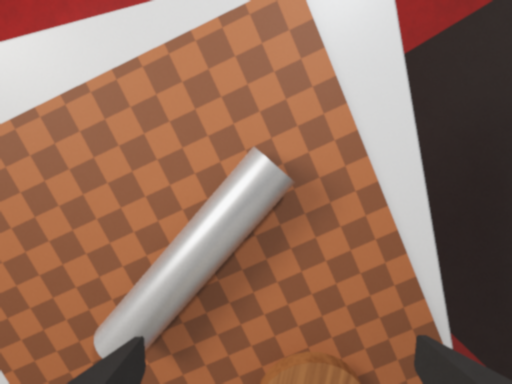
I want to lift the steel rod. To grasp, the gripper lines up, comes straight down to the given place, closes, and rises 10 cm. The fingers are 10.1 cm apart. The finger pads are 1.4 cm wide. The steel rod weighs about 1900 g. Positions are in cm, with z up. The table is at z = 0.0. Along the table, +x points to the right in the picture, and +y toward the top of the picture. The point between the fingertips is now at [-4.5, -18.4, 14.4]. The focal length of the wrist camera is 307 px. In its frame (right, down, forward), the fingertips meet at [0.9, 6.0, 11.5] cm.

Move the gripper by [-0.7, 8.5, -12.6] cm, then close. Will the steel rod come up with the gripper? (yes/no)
no

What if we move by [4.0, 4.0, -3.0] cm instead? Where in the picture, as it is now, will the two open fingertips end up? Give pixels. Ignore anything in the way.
[252, 225] and [475, 224]

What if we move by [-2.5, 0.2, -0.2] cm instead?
[78, 343] and [346, 342]

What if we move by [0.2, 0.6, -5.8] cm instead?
[183, 273] and [364, 273]

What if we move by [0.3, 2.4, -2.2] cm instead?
[165, 267] and [399, 266]

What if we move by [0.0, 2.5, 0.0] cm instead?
[141, 288] and [420, 287]

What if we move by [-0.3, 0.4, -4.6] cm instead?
[169, 285] and [363, 284]

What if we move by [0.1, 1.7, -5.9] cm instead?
[182, 252] and [363, 252]

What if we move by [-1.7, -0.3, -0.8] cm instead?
[110, 346] and [363, 345]
